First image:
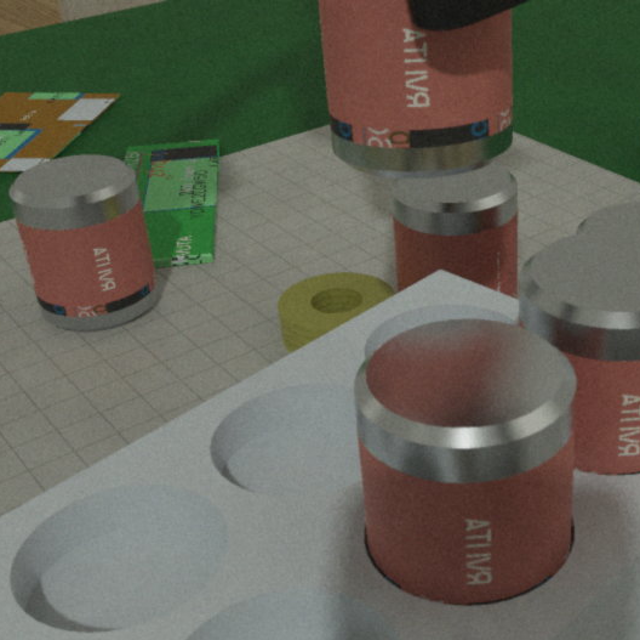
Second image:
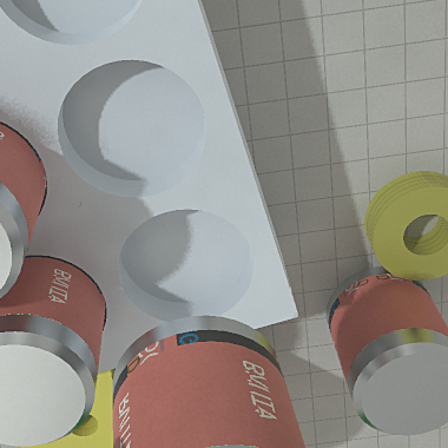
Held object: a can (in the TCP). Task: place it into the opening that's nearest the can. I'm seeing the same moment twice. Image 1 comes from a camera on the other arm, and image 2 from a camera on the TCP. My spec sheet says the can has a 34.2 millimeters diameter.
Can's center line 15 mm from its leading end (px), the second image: (205,432)
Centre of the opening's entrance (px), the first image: (447,346)
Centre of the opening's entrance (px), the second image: (186,268)

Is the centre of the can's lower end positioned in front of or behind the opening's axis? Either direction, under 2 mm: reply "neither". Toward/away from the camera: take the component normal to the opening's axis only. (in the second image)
In front
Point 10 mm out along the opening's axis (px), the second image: (187,291)
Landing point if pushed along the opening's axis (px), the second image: (188,258)
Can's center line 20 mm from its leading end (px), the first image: (417,45)
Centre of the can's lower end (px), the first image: (423,152)
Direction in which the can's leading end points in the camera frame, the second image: [-0.11, -0.46, 0.88]
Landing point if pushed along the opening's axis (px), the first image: (432,349)
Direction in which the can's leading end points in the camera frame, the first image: [0.04, 0.88, 0.47]
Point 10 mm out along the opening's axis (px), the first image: (445,305)
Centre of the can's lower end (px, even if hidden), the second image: (195,375)

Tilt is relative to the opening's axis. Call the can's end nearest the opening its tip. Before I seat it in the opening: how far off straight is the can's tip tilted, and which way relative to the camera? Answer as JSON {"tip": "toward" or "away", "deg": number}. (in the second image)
{"tip": "toward", "deg": 2}
